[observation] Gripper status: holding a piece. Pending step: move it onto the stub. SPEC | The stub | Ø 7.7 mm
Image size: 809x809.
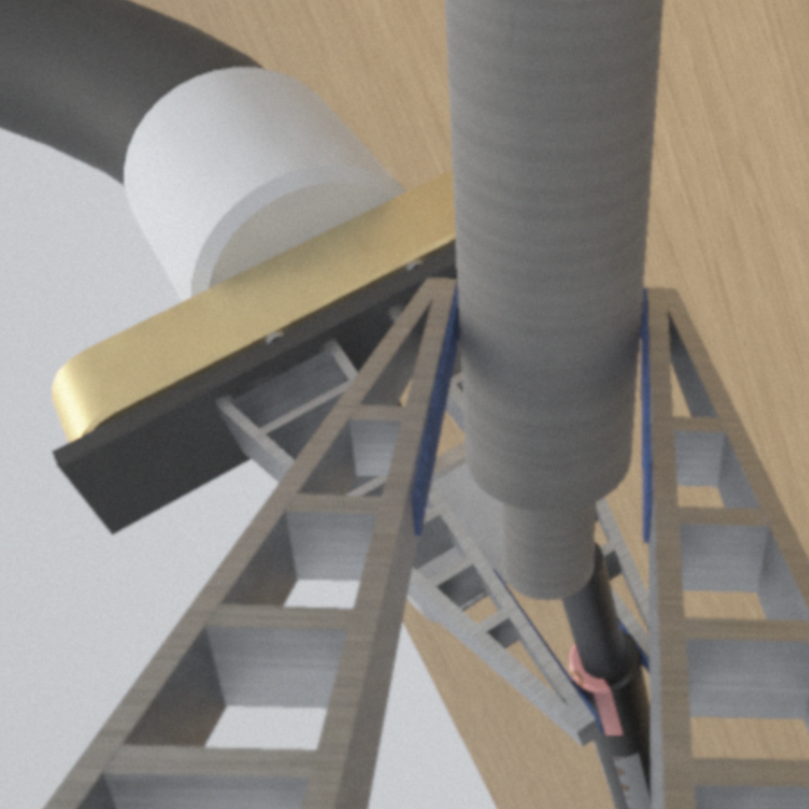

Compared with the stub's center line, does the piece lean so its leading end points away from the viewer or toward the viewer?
Toward
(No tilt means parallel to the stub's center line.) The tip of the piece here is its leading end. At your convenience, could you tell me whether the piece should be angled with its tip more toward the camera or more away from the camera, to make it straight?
Away
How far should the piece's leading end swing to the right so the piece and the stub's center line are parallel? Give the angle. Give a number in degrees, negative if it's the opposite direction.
12
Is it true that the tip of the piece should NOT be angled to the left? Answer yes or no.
yes
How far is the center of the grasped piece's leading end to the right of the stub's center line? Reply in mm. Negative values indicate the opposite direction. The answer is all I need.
-4.2
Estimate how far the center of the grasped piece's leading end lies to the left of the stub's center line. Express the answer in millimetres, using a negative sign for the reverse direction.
4.2
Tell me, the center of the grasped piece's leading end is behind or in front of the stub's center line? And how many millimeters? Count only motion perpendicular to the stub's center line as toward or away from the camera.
0.6 mm in front
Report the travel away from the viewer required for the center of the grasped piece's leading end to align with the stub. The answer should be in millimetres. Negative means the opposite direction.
0.6
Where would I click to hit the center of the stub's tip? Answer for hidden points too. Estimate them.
(577, 559)
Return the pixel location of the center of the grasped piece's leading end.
(547, 566)
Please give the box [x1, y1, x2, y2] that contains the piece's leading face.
[502, 532, 593, 601]
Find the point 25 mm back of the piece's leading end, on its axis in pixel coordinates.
(549, 434)
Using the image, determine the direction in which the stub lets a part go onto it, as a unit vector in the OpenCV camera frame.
[0.09, 0.65, 0.75]
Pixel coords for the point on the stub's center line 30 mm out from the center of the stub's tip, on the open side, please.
(544, 438)
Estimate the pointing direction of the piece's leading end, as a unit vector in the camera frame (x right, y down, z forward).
[-0.06, 0.80, 0.60]
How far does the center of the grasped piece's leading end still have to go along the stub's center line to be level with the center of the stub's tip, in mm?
1.7 mm
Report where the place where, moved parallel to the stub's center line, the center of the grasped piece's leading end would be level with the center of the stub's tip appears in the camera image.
(549, 572)
